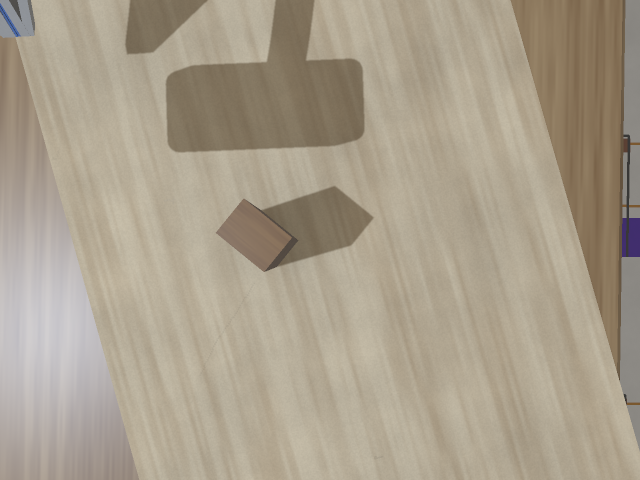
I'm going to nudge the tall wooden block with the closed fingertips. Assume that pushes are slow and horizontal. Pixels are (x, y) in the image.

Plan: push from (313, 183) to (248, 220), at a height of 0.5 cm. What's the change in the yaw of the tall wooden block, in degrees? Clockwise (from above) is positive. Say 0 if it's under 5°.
-37

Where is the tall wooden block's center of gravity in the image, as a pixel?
(262, 237)
